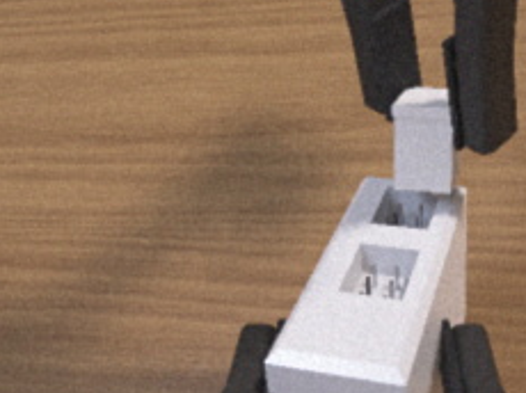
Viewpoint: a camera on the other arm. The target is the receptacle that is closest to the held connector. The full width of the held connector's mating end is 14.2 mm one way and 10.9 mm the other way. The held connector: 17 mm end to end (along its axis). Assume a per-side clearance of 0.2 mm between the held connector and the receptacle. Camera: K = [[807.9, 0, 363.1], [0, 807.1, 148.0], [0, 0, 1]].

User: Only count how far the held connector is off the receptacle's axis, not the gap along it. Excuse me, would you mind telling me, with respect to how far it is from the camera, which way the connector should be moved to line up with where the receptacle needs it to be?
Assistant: Nearer the camera
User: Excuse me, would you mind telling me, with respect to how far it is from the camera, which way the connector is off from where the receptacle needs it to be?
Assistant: Too far from the camera
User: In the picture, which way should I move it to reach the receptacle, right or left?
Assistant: left
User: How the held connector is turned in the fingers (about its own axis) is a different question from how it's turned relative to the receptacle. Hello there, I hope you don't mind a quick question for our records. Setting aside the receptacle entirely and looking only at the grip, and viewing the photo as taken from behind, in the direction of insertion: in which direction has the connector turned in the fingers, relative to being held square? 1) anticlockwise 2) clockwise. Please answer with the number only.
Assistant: 1
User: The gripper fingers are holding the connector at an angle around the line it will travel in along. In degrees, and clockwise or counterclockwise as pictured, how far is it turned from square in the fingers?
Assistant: 29 degrees, counterclockwise
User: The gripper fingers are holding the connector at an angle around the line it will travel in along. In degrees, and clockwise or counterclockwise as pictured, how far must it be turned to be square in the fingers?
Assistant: 29 degrees, clockwise
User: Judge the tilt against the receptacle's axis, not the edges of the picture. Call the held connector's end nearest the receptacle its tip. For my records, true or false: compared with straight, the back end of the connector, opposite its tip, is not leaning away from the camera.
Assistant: False
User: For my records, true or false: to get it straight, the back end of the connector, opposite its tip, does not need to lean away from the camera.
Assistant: True
